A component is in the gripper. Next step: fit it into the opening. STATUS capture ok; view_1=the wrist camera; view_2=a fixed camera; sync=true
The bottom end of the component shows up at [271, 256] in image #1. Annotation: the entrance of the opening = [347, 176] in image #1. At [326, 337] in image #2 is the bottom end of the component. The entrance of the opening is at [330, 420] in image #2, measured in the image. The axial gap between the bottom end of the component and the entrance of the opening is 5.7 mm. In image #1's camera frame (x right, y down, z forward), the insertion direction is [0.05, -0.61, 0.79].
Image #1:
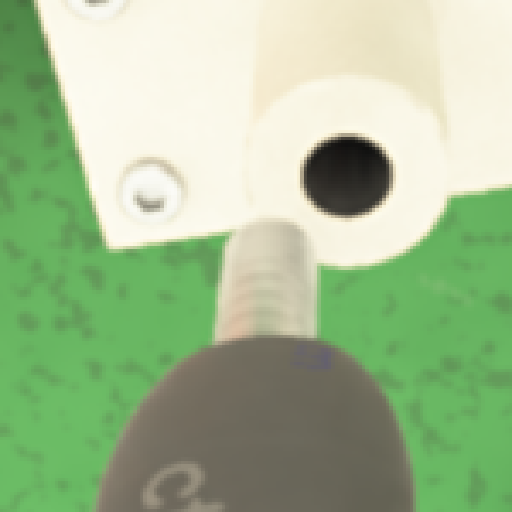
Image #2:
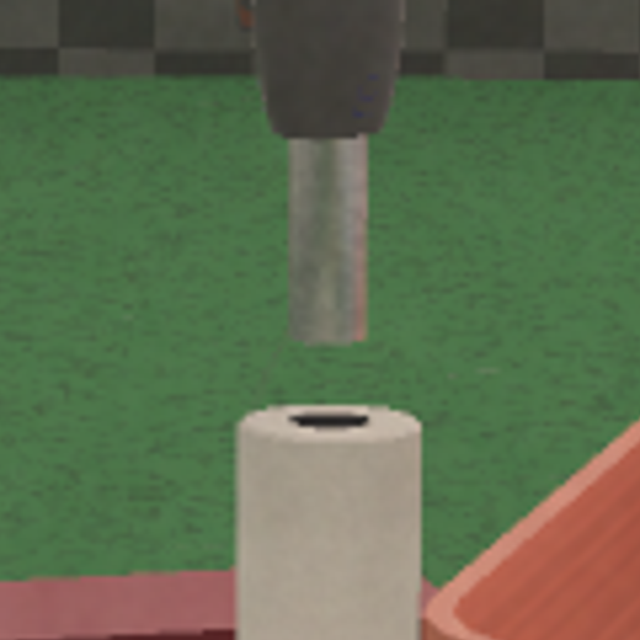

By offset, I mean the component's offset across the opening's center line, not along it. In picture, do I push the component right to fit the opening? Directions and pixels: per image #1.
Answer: Yes

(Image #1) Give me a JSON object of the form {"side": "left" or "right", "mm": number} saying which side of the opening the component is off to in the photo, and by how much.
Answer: {"side": "left", "mm": 5.1}

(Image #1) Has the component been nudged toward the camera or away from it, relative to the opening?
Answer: Away from it

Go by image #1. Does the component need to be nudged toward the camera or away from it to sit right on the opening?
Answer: Toward it
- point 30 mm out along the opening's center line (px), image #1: [348, 421]
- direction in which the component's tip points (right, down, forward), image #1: [0.05, -0.61, 0.79]
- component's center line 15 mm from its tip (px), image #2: [327, 156]
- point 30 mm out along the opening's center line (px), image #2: [333, 52]
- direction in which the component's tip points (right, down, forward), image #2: [-0.01, 0.99, 0.11]
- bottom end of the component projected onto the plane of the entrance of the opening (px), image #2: [325, 406]
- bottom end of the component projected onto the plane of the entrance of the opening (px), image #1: [274, 216]
